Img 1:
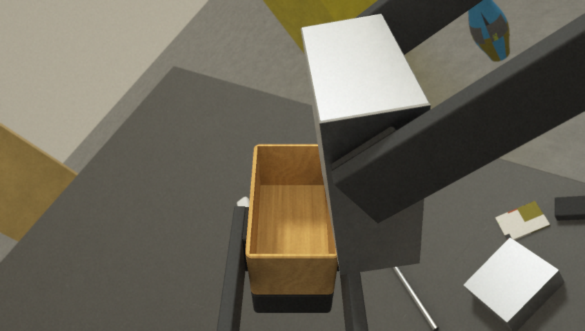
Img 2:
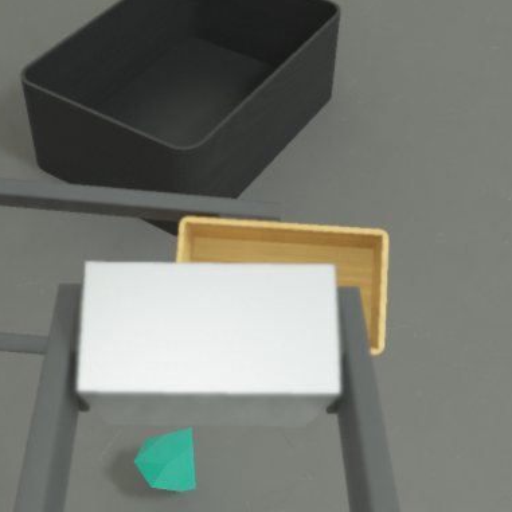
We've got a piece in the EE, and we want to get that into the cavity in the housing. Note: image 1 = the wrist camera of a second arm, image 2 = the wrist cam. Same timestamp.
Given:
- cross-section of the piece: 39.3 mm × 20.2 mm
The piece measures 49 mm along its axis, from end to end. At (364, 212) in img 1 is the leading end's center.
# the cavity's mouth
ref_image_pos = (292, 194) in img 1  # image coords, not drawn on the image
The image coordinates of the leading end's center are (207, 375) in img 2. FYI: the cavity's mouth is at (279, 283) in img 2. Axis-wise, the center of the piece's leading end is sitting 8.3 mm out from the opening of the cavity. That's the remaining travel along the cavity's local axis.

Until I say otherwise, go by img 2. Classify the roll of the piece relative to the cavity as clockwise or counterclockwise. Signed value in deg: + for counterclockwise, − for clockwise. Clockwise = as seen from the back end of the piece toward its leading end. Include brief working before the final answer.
Across its leading end, its midline runs from (111, 374) to (302, 376)
Matched to the cavity, that would run from (112, 366) to (302, 383)
So it's rolled about 4° counterclockwise
=> 4
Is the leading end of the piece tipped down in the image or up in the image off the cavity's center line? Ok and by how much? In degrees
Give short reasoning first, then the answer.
Leading end at (207, 375)
30 mm back along its center line: (208, 348)
If it were straight, that would be at (191, 373)
The difference has a component of 25.2 px up in the image
At about 5.91 px/mm, that's 25.2 / 5.91 = 4.3 mm
Its back end leans asin(4.3 / 30) = 8° that way, so its leading end points down in the image
=> 8° down
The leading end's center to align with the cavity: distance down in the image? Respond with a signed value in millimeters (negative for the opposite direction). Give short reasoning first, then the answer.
Leading end at (207, 375), cavity at (279, 283)
Gap along the axis ≈ 8.3 mm
Pushed straight in, it lands at (210, 375)
Its miss has a component of 91.2 px down in the image
Scale that way ≈ 4.67 px/mm
Offset = 91.2 / 4.67 = 19.5 mm
=> -19.5
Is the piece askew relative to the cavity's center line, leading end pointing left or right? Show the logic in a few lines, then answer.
Leading end at (207, 375)
30 mm back along its center line: (208, 348)
If it were straight, that would be at (191, 373)
The difference has a component of 16.4 px right
At about 5.77 px/mm, that's 16.4 / 5.77 = 2.8 mm
Its back end leans asin(2.8 / 30) = 5° that way, so its leading end points left
=> left
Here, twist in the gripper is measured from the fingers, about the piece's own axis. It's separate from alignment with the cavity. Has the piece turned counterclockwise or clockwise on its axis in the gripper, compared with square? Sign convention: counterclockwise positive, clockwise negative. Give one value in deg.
0
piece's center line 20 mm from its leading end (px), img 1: (361, 160)
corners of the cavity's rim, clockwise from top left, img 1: (257, 146), (327, 146), (335, 253), (249, 253)
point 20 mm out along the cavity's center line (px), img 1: (292, 150)
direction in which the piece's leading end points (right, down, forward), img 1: [0.15, 0.73, 0.67]
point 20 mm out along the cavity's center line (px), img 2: (278, 272)
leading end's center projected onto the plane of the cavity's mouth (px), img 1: (361, 229)
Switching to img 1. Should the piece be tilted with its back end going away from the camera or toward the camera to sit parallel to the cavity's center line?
toward
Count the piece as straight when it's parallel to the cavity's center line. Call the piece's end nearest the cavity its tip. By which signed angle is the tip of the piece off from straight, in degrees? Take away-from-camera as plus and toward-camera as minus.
-4°
